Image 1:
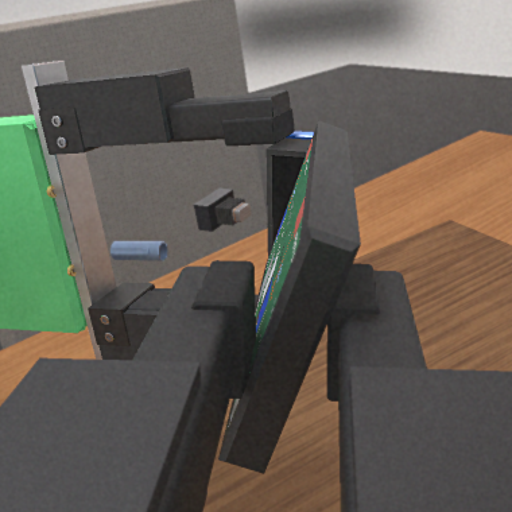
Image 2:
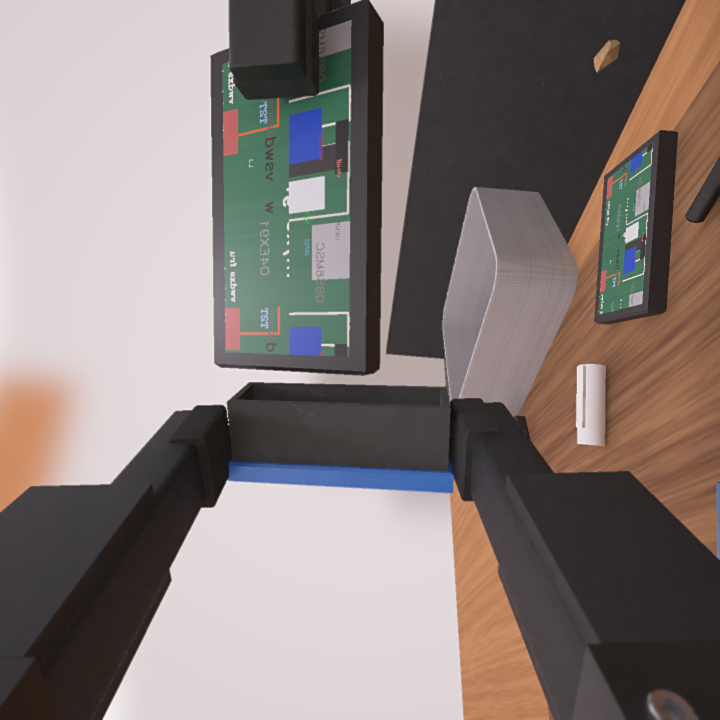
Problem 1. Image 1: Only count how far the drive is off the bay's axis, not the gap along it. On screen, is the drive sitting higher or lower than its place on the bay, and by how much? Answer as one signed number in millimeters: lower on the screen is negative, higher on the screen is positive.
+15.2 mm
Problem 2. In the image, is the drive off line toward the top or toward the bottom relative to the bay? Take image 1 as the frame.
Toward the top
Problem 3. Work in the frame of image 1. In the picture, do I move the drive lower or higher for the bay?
Move it lower in the picture.
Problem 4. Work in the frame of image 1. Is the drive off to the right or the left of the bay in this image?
The right
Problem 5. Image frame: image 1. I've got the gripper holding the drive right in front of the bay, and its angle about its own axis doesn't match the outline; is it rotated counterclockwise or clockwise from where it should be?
It's rotated 19° clockwise from where it should be.
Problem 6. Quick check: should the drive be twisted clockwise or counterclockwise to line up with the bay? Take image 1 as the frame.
counterclockwise
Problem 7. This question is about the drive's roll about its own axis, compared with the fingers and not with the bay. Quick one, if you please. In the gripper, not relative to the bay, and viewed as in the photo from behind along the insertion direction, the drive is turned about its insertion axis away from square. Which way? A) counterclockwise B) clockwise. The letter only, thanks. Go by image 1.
B
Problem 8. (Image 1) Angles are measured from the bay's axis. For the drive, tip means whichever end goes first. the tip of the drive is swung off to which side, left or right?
left
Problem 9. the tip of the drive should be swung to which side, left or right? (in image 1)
right
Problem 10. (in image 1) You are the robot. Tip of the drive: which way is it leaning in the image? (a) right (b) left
b
